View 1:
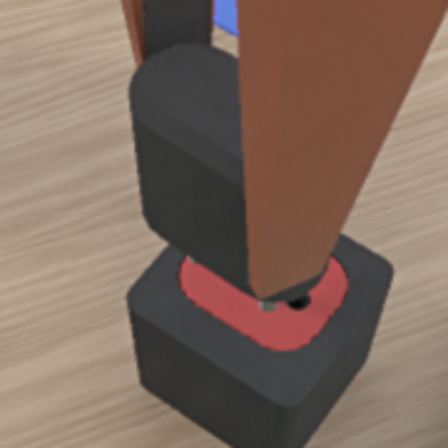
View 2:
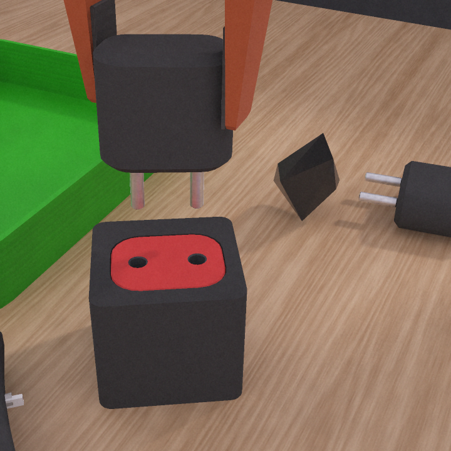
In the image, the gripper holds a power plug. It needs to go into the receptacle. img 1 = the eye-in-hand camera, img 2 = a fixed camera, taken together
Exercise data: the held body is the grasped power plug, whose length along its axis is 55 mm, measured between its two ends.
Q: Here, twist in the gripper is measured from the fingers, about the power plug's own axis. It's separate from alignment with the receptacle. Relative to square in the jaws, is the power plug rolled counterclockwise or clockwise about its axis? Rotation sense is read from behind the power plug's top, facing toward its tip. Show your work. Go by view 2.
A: Across its tip, its midline runs from (131, 206) to (203, 205)
Square in the fingers, that would run from (135, 198) to (200, 214)
So it's rolled about 26° counterclockwise
Answer: Counterclockwise

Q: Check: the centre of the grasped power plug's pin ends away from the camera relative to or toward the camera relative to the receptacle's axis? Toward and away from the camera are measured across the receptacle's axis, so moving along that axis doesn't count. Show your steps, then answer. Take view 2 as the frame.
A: View 2: tip at (167, 206), receptacle at (167, 260)
View 1: tip at (233, 281), receptacle at (263, 278)
Let g be the gap along the axis, d the offset away from view 2's camera, and s the offset to the right in view 2
s ≈ 0.3 mm
In view 2 it looks 17.6 mm out along the axis: 0.8 g + 0.59 d = 17.6
In view 1 it looks -1.2 mm out along the axis: 0.52 g - 0.72 d + 0.46 s = -1.2
Solving: g = 13.5 mm, d = 11.6 mm
Answer: Away

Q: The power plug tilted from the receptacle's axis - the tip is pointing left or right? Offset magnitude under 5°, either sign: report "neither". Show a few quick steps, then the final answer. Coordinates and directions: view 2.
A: Tip at (167, 206)
50 mm back along its center line: (165, 59)
If it were straight, that would be at (163, 59)
The difference has a component of 1.3 px right
At about 3.5 px/mm, that's 1.3 / 3.5 = 0.4 mm
Its top leans asin(0.4 / 50) = 0° that way
Answer: neither

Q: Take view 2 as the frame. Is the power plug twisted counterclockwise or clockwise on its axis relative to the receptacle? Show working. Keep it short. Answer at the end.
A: Across its tip, its midline runs from (131, 206) to (203, 205)
Matched to the receptacle, that would run from (131, 207) to (203, 204)
So it's rolled about 2° clockwise
Answer: Clockwise
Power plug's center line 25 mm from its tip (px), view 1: (234, 213)
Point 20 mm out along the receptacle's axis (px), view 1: (267, 229)
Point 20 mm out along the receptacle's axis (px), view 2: (166, 208)
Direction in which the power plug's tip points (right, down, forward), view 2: [-0.03, 0.83, 0.55]
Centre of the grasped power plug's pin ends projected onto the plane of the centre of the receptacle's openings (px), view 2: (168, 240)
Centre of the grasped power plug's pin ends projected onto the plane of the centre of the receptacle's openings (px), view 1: (231, 311)
